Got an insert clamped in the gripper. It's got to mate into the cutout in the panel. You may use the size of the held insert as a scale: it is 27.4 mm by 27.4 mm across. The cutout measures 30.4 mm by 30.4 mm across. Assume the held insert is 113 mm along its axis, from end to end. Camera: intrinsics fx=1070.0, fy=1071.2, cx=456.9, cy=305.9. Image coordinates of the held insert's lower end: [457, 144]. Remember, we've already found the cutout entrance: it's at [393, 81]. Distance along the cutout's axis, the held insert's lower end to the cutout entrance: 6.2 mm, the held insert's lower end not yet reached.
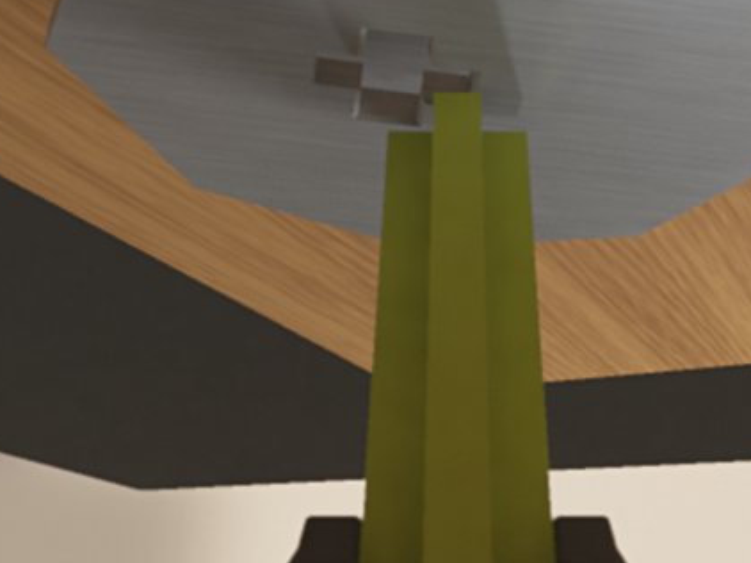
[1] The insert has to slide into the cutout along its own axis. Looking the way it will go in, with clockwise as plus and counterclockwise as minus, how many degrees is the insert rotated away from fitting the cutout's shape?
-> -8°
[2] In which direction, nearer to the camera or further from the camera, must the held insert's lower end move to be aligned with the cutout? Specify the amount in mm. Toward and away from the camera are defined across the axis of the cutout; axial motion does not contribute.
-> 11.3 mm nearer
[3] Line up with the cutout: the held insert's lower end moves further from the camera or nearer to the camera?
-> Nearer
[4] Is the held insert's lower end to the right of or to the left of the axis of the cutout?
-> Right
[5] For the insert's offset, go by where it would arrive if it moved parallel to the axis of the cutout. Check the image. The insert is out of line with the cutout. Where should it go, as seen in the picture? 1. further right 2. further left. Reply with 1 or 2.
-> 2
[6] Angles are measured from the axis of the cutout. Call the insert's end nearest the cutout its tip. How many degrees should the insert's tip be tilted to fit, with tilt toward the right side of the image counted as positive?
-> 2°
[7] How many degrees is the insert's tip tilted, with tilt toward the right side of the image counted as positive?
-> -2°
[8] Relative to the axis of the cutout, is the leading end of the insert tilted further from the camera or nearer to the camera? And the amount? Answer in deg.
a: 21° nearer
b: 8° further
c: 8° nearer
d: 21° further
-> d
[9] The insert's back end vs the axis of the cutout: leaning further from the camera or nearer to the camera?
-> Nearer
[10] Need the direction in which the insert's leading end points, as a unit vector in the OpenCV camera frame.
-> [0.00, -0.76, 0.65]
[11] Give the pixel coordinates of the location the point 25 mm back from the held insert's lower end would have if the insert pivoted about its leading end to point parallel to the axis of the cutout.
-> [450, 259]
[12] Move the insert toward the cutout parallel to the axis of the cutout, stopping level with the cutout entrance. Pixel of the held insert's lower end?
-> [459, 117]
